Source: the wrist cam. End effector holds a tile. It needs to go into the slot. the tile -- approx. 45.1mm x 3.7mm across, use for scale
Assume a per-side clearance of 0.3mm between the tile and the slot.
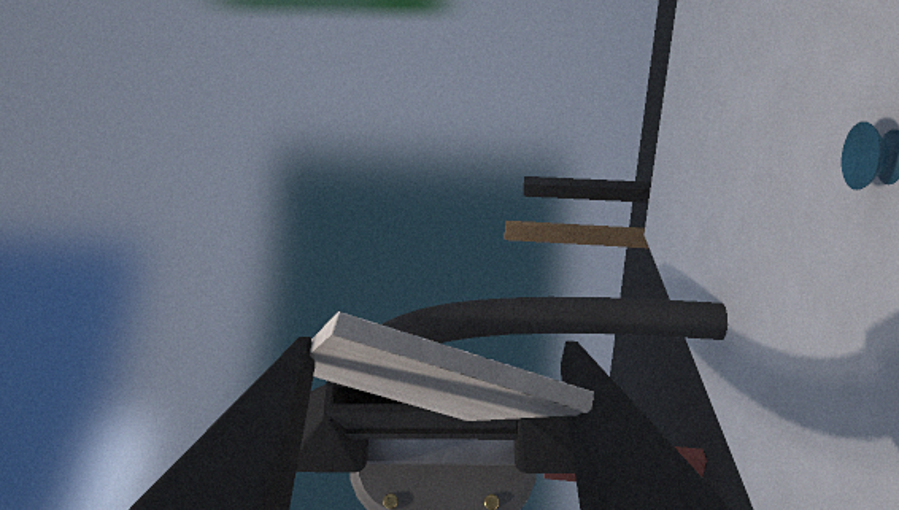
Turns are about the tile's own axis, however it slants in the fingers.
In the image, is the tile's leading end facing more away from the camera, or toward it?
Away
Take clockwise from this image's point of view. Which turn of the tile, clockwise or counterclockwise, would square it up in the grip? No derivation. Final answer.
Counterclockwise
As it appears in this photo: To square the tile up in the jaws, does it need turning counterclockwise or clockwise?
Counterclockwise
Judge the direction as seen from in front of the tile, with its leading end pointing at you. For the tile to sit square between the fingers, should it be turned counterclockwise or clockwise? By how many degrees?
Clockwise, 13°
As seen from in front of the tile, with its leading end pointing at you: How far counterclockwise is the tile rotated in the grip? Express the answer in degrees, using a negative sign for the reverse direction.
13
